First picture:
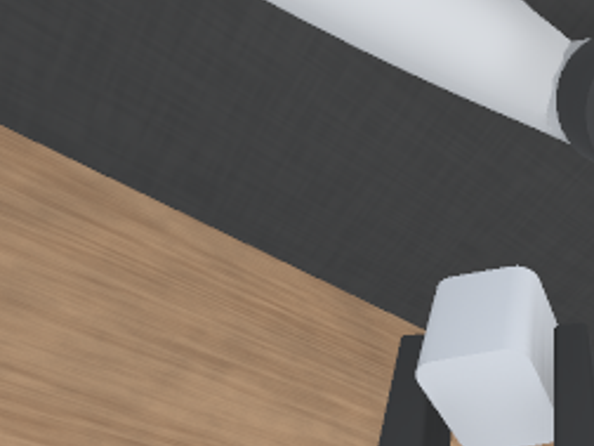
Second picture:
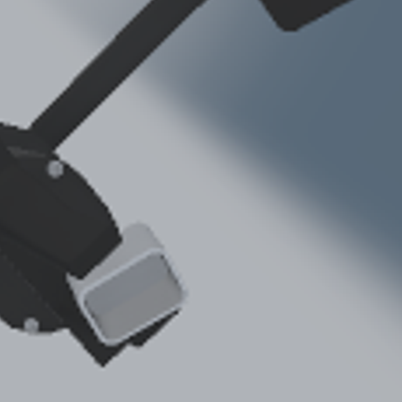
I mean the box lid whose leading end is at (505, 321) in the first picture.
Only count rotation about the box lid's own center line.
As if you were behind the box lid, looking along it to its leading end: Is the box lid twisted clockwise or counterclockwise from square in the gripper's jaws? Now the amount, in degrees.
Counterclockwise, 8°
